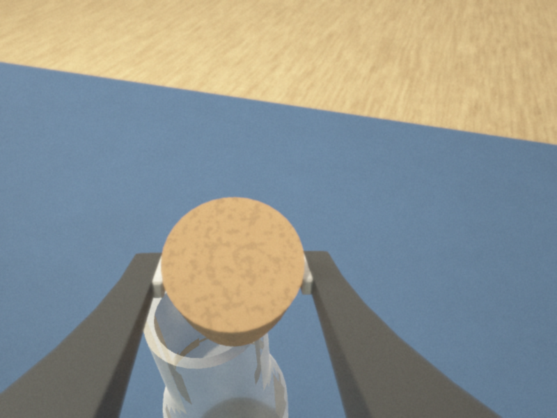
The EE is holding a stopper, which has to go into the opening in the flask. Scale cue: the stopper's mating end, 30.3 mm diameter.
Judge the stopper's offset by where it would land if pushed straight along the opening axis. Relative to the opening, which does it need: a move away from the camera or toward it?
away
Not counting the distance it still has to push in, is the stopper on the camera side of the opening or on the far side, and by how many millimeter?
On the camera side, 2.7 mm.
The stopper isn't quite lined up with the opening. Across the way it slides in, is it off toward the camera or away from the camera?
toward
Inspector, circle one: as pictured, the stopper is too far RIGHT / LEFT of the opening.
Right
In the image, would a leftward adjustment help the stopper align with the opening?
Yes
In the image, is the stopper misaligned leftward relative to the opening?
No
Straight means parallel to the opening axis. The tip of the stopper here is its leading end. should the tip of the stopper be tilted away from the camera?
no
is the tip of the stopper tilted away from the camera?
yes
